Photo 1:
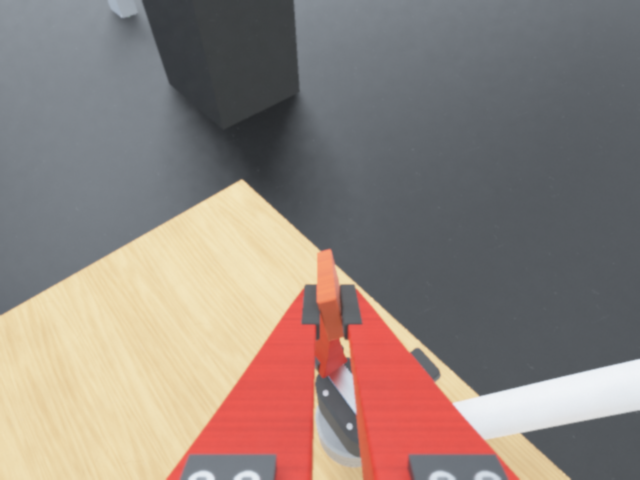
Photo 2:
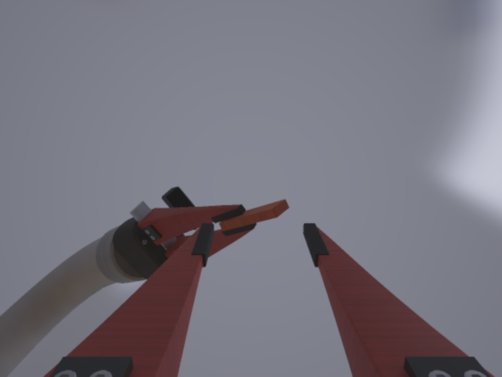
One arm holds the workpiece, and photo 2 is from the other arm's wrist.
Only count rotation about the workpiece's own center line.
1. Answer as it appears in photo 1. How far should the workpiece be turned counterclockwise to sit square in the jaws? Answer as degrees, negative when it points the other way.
-15
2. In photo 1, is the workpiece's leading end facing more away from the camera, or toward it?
away
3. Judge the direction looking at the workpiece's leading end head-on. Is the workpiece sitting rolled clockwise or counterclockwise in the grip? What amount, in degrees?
15° clockwise
